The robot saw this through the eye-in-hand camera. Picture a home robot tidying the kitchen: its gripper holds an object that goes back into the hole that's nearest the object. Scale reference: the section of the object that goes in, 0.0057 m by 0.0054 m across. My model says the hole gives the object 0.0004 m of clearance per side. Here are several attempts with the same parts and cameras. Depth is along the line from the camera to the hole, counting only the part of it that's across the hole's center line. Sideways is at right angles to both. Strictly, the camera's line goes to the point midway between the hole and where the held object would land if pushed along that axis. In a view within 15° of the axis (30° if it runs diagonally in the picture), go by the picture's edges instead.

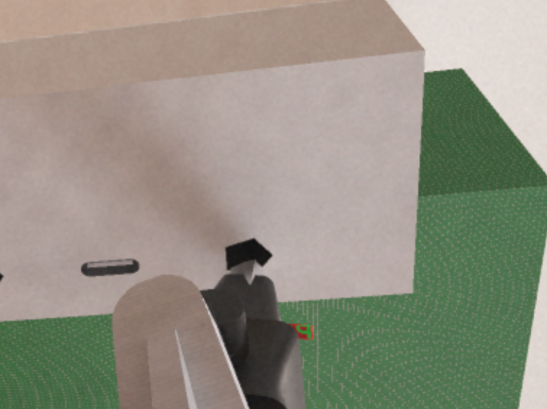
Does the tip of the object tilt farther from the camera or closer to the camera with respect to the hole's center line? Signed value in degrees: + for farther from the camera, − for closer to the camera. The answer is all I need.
13.4
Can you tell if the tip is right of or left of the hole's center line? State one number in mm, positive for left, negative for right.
-0.4
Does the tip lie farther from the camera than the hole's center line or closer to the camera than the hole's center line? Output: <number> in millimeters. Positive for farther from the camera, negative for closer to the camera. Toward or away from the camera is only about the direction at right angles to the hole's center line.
1.5
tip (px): (252, 267)

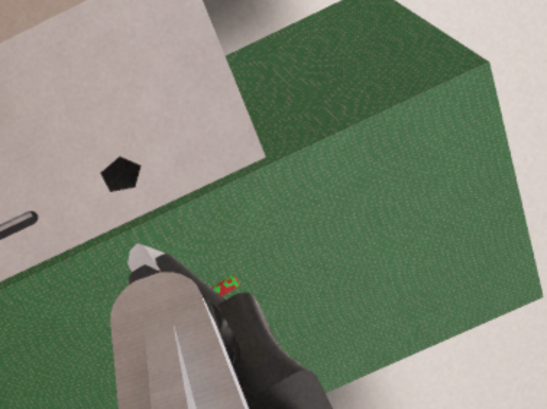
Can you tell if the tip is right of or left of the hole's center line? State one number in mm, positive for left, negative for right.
2.7
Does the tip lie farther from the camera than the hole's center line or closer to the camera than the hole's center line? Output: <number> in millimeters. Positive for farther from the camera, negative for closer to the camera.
1.3
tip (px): (138, 250)

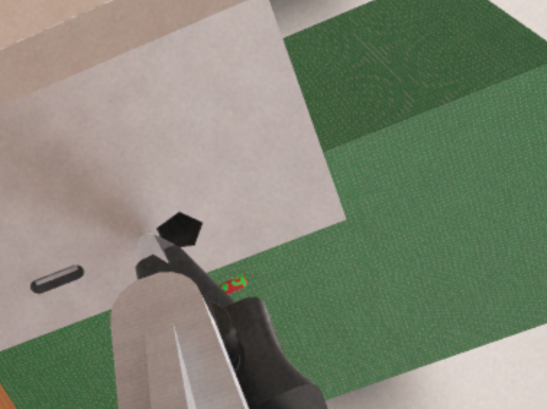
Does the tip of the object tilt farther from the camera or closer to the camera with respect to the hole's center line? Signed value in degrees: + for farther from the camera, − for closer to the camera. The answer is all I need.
-2.6
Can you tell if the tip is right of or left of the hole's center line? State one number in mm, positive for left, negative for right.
4.7
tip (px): (147, 238)
